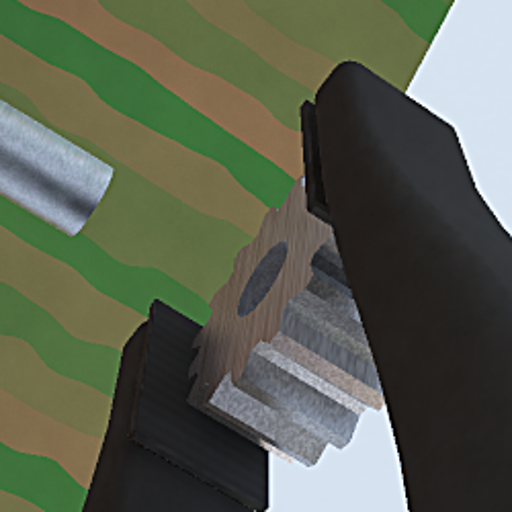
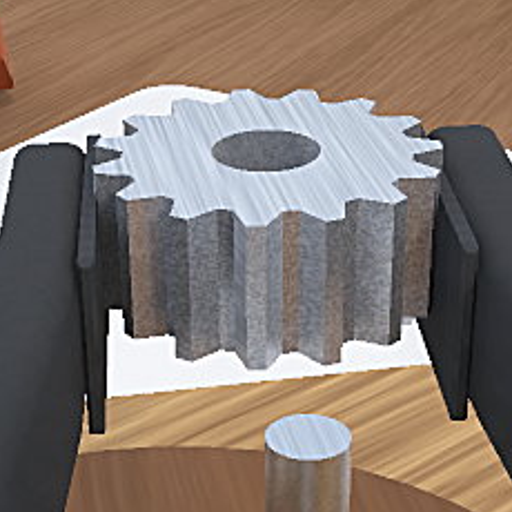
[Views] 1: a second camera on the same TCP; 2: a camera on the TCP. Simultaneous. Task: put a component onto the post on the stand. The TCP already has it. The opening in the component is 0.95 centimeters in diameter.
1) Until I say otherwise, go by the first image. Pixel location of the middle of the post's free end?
[91, 202]
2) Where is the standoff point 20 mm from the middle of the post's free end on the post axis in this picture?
[245, 294]
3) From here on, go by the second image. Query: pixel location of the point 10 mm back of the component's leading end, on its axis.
[265, 183]
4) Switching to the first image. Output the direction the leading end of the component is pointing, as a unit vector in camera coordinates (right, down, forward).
[-0.82, -0.53, -0.22]
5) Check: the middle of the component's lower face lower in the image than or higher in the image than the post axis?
higher
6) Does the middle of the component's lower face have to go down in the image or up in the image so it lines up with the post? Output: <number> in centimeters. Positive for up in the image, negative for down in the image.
-0.2
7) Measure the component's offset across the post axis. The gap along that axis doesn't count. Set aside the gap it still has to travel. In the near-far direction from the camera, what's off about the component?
It's too near the camera.
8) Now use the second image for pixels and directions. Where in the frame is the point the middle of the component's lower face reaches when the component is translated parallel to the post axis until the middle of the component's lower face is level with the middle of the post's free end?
[267, 460]
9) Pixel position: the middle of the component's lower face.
[266, 283]
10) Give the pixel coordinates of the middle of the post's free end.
[308, 436]
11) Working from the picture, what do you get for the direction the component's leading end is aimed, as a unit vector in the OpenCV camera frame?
[0.05, 0.88, 0.47]
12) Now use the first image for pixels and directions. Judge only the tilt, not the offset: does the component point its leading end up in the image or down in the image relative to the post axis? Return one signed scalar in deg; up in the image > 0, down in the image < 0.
1
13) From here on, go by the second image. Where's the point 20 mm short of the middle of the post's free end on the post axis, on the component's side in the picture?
[309, 254]
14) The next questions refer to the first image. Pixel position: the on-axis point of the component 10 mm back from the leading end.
[338, 325]
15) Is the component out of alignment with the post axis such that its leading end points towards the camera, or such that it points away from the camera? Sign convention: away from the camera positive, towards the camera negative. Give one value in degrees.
2
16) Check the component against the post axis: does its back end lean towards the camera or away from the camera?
towards
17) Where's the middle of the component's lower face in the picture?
[262, 278]
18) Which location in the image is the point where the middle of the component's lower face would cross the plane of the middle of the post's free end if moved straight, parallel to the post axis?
[110, 186]
